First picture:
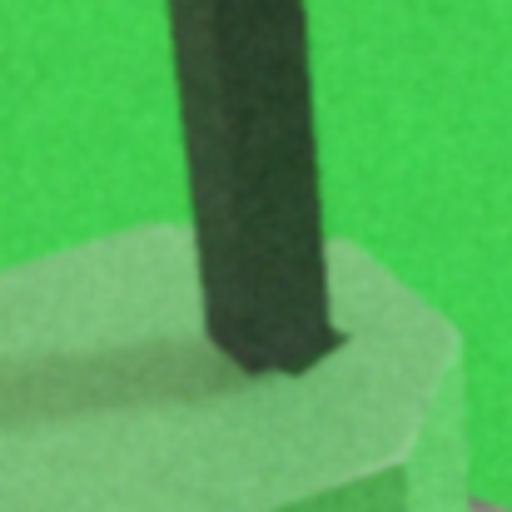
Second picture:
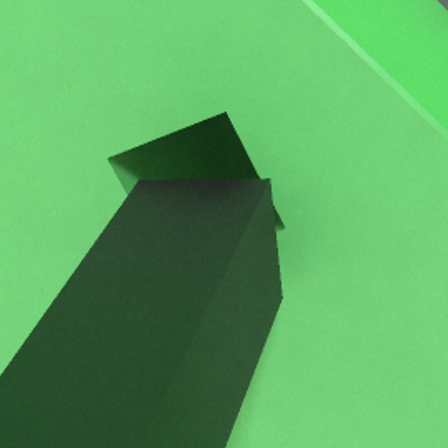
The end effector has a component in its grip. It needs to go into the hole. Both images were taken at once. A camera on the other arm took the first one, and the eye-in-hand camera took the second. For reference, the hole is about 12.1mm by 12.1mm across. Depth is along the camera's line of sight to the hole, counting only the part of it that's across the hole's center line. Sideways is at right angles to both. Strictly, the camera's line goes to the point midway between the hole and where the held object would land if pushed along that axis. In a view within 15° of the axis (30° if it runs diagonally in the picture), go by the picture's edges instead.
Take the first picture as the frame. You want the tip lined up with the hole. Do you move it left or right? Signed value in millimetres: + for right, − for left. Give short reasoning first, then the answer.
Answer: Tip at (269, 341), hole at (290, 343)
Gap along the axis ≈ 2.3 mm
Pushed straight in, it lands at (270, 357)
Its miss has a component of 20.8 px left
Scale that way ≈ 7.86 px/mm
Offset = 20.8 / 7.86 = 2.6 mm
Answer: 2.6
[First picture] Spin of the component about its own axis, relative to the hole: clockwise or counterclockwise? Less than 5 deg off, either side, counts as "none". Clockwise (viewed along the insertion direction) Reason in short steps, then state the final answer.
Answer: Across its tip, its midline runs from (228, 356) to (309, 326)
Matched to the hole, that would run from (239, 363) to (298, 320)
So it's rolled about 21° clockwise
Answer: Clockwise
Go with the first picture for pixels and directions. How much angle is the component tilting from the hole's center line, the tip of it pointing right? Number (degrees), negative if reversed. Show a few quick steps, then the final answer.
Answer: Tip at (269, 341)
30 mm back along its center line: (247, 121)
If it were straight, that would be at (247, 121)
The difference has a component of 0.0 px right
At about 8.5 px/mm, that's 0.0 / 8.5 = 0.0 mm
Its back end leans asin(0.0 / 30) = 0° that way
Answer: 0
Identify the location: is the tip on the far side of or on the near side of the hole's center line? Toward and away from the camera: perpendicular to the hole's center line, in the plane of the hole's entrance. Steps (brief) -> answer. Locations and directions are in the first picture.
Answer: The first picture: tip at (269, 341), hole at (290, 343)
The second picture: tip at (212, 240), hole at (197, 193)
Let g be the gap along the axis, d the offset away from the first picture's camera, and s the offset to the right in the first picture
s ≈ -2.6 mm
In the first picture it looks 0.4 mm out along the axis: 0.86 g + 0.52 d = 0.4
In the second picture it looks 3.2 mm across the axis (right is positive): -0.99 d - 0.13 s = 3.2
Solving: g = 2.2 mm, d = -2.9 mm
Answer: Near side
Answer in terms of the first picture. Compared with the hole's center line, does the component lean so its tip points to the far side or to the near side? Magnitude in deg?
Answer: 0 deg
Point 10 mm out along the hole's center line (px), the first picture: (283, 274)
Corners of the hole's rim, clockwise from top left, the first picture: (223, 351), (283, 309), (356, 335), (297, 379)
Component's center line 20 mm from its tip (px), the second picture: (163, 332)
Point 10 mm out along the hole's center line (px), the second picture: (173, 233)
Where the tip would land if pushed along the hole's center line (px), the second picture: (217, 231)
